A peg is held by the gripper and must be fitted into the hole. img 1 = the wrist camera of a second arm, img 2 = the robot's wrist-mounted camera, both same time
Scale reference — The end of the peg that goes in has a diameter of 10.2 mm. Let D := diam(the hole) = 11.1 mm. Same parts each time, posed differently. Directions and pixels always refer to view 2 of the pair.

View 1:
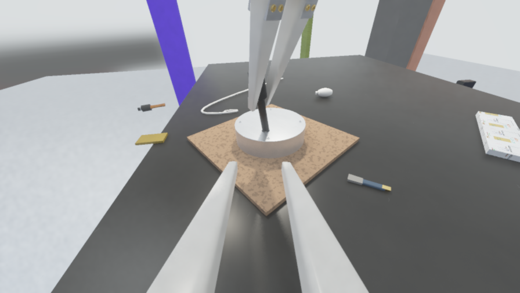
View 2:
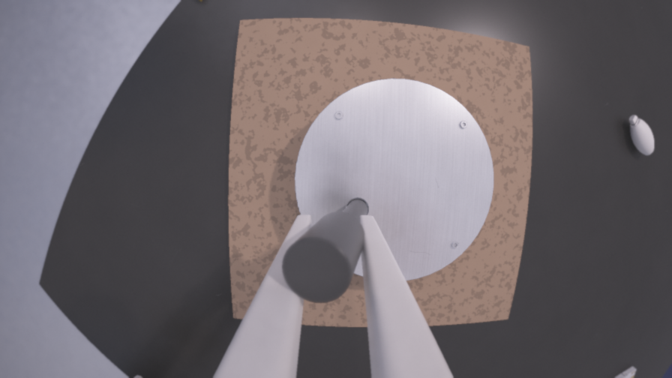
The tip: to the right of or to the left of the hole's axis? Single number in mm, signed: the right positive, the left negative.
0.0
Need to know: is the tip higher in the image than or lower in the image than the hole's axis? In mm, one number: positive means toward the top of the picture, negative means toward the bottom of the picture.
0.1
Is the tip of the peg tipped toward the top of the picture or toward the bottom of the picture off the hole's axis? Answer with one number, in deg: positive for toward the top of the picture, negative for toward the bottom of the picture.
2
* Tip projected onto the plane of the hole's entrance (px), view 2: (357, 209)
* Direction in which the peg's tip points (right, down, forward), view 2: [0.19, -0.12, 0.97]

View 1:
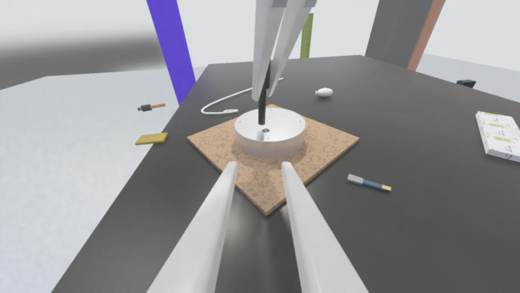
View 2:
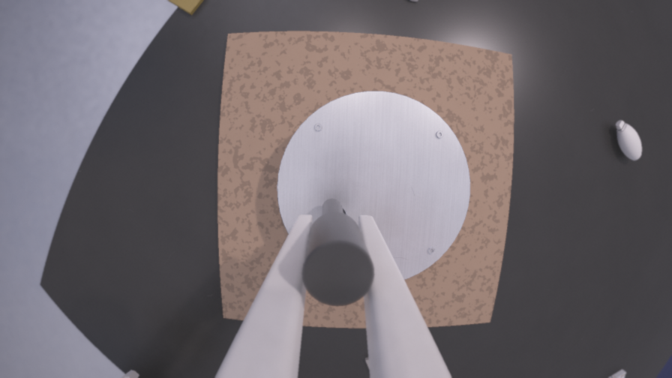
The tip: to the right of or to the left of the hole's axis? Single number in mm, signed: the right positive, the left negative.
-2.1
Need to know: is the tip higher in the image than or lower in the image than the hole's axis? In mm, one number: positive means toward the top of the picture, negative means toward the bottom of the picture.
5.8
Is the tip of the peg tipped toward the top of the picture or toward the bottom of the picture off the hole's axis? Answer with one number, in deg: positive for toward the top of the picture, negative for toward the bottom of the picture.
3
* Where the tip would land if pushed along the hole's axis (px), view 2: (332, 205)
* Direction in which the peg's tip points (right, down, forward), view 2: [-0.03, -0.14, 0.99]
